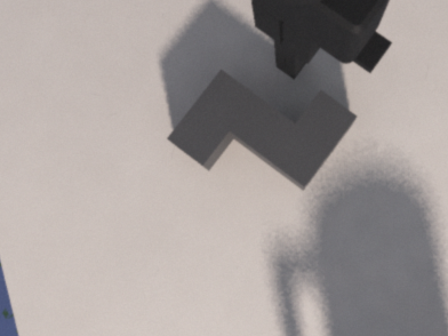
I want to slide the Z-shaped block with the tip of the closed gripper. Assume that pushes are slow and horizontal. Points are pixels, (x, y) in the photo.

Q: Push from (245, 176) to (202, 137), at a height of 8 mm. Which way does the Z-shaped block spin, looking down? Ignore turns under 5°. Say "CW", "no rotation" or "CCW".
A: CW
